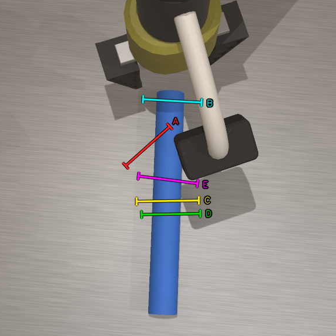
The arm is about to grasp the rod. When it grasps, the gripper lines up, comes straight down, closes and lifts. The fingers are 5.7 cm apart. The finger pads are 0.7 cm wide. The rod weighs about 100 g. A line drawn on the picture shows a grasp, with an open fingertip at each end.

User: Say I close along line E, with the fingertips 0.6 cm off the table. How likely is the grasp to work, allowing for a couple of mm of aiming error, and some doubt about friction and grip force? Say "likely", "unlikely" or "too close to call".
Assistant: likely
